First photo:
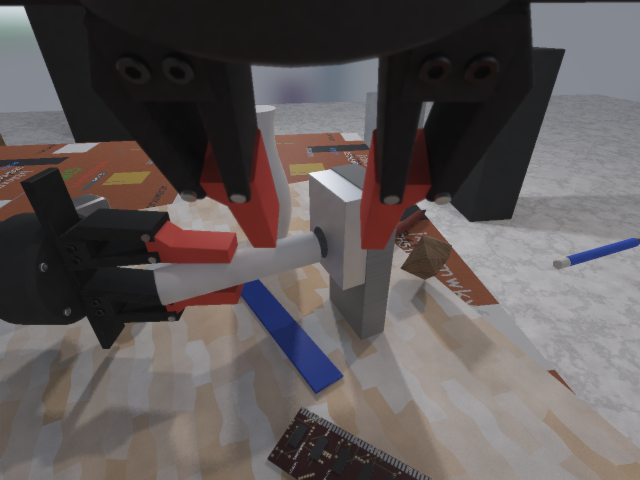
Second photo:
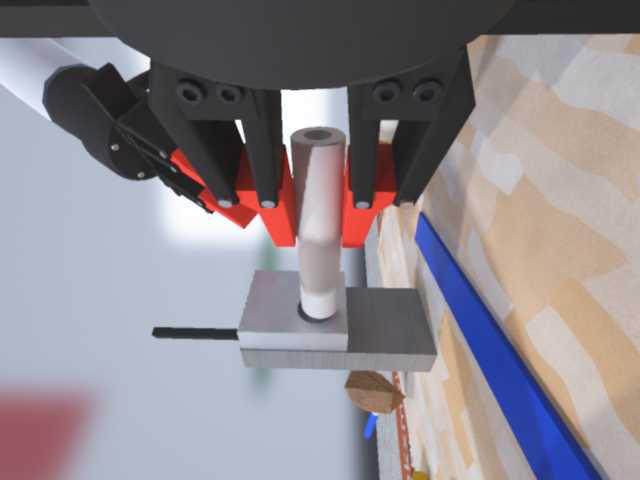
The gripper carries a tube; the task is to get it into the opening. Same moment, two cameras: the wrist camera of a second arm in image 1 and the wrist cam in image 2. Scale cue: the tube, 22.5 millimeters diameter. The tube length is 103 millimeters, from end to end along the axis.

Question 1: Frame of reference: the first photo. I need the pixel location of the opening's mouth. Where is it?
(320, 242)

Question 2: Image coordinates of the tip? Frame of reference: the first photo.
(314, 247)

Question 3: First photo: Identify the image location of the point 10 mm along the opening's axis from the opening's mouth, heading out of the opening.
(307, 245)

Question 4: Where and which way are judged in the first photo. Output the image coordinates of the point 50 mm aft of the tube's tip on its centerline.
(244, 265)

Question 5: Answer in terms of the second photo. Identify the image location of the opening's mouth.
(315, 308)

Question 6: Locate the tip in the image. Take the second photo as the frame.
(320, 303)

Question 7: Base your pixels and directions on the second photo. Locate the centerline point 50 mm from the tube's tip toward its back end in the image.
(319, 239)

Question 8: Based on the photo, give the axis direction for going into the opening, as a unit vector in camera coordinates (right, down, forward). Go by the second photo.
[0.01, 0.78, 0.62]

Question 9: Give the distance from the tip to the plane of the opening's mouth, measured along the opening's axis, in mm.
4.8 mm

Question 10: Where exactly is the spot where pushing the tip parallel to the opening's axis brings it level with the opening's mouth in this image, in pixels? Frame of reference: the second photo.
(320, 308)

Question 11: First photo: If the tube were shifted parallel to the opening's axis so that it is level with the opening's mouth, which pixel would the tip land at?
(320, 245)

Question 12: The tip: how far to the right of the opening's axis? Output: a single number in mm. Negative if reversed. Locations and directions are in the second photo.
2.7

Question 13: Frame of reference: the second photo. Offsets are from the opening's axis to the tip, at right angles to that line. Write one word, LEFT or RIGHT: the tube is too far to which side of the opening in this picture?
RIGHT

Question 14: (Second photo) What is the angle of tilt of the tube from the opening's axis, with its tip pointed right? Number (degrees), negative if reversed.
0

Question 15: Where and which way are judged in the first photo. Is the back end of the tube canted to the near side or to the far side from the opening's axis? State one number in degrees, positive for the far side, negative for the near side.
0
